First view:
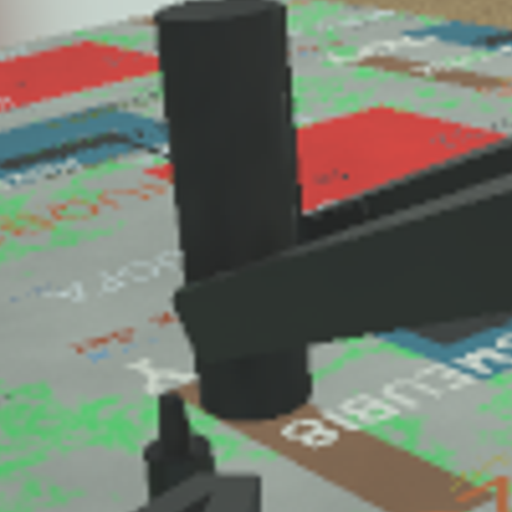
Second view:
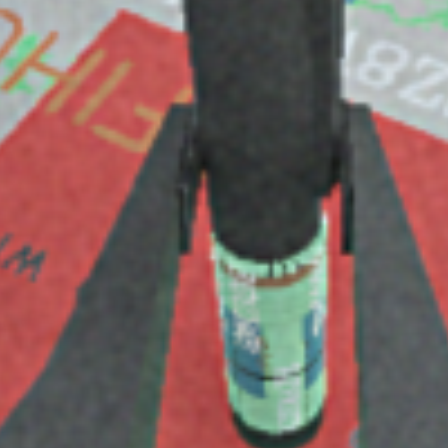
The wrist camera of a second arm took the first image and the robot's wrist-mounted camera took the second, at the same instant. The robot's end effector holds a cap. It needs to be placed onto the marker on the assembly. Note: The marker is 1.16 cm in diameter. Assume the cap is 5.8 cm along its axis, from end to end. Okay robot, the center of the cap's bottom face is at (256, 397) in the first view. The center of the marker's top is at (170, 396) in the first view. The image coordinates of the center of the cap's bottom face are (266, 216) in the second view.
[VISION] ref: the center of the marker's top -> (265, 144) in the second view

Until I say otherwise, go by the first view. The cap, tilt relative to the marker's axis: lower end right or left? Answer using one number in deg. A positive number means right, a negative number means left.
-0.2

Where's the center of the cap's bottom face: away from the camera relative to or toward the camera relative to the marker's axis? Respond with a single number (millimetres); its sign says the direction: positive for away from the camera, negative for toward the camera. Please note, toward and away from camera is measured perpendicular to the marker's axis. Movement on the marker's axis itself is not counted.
-7

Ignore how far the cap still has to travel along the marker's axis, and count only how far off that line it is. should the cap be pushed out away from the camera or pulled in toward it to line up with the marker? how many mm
pushed out away from the camera, 7 mm
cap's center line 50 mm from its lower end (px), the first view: (220, 62)
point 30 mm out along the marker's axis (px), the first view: (144, 206)
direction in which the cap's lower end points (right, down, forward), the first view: [0.06, 0.92, 0.38]
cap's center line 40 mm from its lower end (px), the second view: (254, 25)
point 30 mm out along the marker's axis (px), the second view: (258, 5)
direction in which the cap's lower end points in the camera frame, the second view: [0.01, 0.63, 0.78]
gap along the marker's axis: 1 mm
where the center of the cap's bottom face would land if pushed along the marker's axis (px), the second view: (266, 221)
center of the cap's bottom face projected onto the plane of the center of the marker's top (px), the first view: (257, 405)
